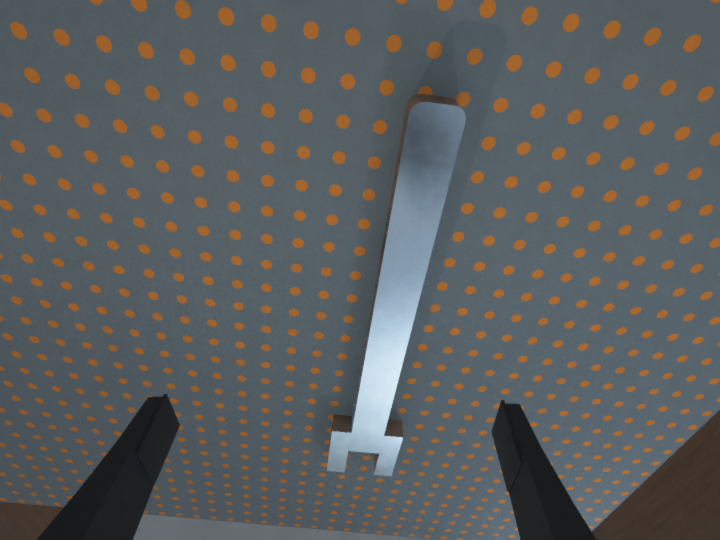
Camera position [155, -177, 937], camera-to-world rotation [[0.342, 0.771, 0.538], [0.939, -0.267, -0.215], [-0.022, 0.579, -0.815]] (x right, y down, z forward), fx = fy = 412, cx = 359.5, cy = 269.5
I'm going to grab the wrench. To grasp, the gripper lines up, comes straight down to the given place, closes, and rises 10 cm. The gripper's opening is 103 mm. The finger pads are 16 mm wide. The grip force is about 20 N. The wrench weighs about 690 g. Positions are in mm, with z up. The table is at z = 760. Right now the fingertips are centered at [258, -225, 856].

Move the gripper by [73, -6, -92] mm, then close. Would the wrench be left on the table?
No.

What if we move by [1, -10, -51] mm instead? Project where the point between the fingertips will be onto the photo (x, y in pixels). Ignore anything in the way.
[322, 316]

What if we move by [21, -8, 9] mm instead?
[333, 478]

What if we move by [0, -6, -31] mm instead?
[326, 345]

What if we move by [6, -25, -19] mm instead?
[282, 391]
